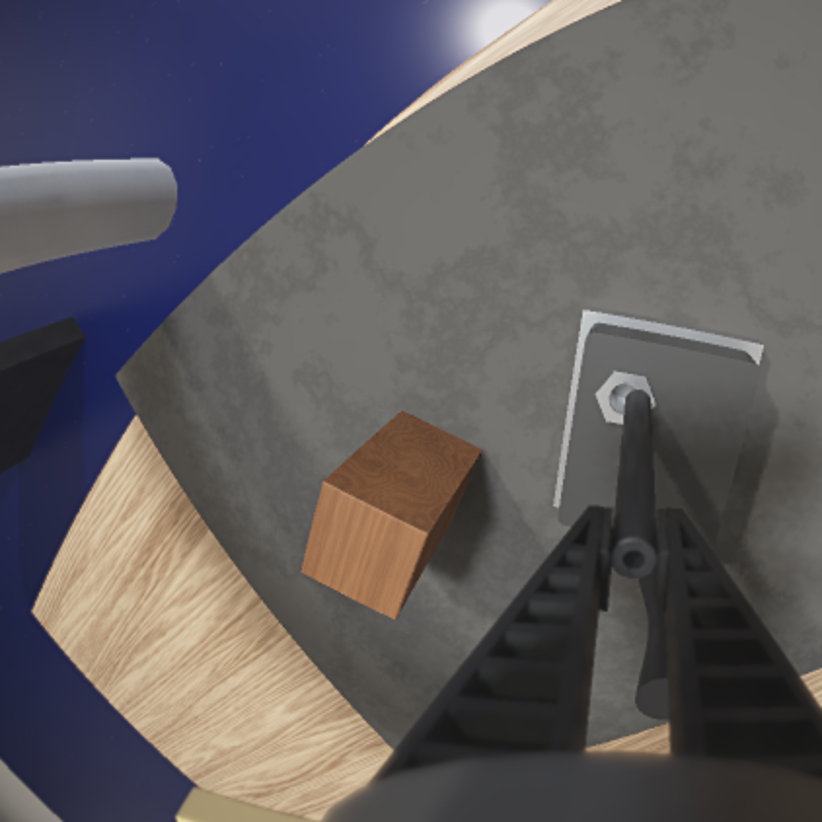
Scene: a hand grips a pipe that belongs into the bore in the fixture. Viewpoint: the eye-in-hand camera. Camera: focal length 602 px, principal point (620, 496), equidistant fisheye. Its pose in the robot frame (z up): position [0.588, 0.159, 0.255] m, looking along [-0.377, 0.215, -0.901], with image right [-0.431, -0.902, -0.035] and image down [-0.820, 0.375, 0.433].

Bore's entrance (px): (625, 399)
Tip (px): (638, 401)
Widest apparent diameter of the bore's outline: 31 px
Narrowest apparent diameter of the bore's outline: 29 px
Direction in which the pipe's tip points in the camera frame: [0.03, -0.43, 0.90]
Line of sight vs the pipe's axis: 17°
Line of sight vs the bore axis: 17°
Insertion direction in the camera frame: [0.03, -0.43, 0.90]
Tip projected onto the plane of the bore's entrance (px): (638, 400)
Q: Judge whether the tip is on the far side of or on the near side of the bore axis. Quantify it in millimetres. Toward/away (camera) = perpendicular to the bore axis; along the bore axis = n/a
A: 0 mm
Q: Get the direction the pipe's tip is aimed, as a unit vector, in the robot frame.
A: [0.00, 0.00, -1.00]
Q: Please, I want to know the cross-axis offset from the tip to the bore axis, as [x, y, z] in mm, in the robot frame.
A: [2.3, 4.0, 0.0]
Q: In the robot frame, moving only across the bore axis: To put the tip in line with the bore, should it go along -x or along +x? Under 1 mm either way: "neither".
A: +x
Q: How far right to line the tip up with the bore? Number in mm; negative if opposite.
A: -5
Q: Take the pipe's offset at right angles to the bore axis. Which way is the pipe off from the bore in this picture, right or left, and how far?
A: Right, 5 mm
